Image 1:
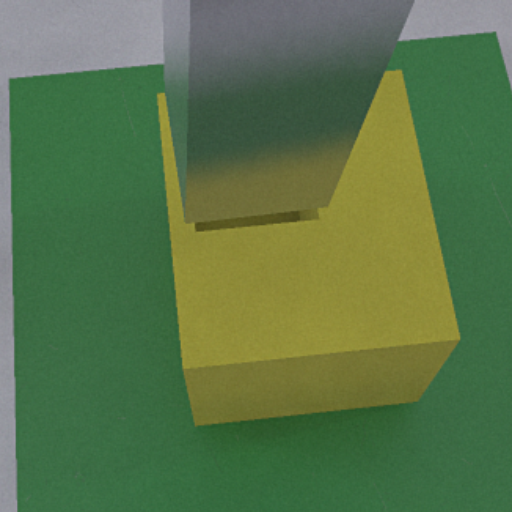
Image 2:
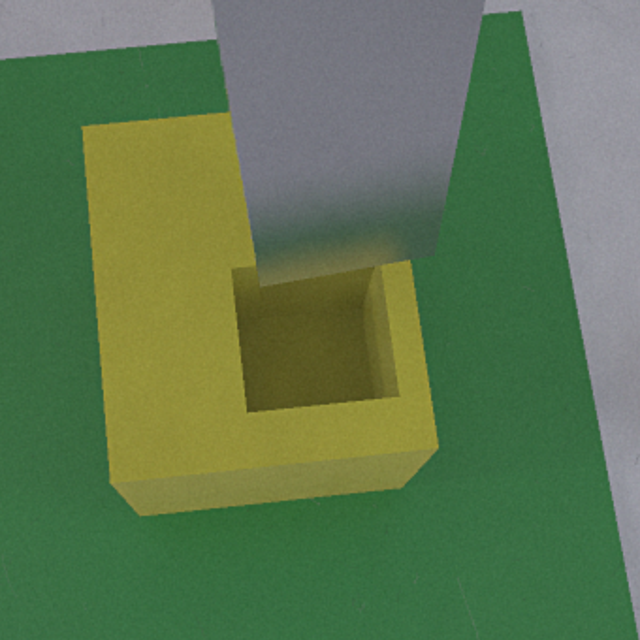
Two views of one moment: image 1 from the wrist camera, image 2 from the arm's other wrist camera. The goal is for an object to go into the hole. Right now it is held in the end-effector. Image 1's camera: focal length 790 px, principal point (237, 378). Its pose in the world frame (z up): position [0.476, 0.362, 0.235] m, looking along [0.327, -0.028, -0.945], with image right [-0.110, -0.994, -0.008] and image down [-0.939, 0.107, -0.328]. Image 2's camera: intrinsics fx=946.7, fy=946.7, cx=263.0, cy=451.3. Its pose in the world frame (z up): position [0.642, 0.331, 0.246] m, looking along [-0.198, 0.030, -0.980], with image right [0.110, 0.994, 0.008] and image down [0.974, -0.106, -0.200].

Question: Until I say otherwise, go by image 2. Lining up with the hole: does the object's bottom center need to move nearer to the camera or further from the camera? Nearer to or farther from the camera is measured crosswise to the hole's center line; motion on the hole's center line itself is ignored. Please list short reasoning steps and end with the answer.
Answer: Image 2: bottom at (331, 198), hole at (314, 331)
Image 1: bottom at (245, 151), hole at (250, 172)
Let g be the gap along the axis, d the offset away from image 2's camera, and s the offset to the right in image 2
s ≈ -1.1 mm
In image 2 it looks 22.3 mm out along the axis: 0.33 g + 0.94 d + 0.01 s = 22.3
In image 1 it looks 4.0 mm out along the axis: 0.55 g - 0.82 d + 0.13 s = 4.0
Solving: g = 28.2 mm, d = 13.8 mm
Answer: Nearer
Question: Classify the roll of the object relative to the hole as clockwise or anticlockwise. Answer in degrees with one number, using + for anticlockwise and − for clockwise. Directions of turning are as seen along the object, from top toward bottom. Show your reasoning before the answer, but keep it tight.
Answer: Across its bottom, its midline runs from (251, 212) to (411, 183)
Matched to the hole, that would run from (251, 209) to (411, 187)
So it's rolled about 3° anticlockwise
Answer: 3
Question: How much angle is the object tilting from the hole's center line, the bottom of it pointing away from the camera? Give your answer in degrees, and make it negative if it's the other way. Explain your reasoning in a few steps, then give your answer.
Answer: Bottom at (331, 198)
30 mm back along its center line: (330, 77)
If it were straight, that would be at (348, 96)
The difference has a component of 16.8 px further from the camera
At about 6.59 px/mm, that's 16.8 / 6.59 = 2.5 mm
Its top leans asin(2.5 / 30) = 5° that way, so its bottom points nearer to the camera
Answer: -5
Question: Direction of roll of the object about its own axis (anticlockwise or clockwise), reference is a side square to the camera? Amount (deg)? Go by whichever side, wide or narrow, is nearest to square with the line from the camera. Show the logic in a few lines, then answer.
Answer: Across its bottom, its midline runs from (251, 212) to (411, 183)
Square to the camera, that would run from (250, 200) to (412, 195)
So it's rolled about 10° anticlockwise
Answer: Anticlockwise, 10 degrees
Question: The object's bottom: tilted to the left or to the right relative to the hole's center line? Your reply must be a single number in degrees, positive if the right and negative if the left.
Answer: 6
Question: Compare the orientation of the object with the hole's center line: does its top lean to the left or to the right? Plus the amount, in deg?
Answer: Left, 6 degrees
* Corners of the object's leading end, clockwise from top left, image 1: (169, 98), (298, 85), (322, 205), (188, 221)
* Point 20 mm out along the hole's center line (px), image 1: (251, 119)
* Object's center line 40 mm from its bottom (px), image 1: (267, 18)
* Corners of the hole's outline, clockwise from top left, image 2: (230, 268), (379, 253), (399, 396), (246, 412)
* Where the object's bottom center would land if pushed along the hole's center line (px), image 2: (320, 264)
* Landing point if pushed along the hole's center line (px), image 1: (245, 223)
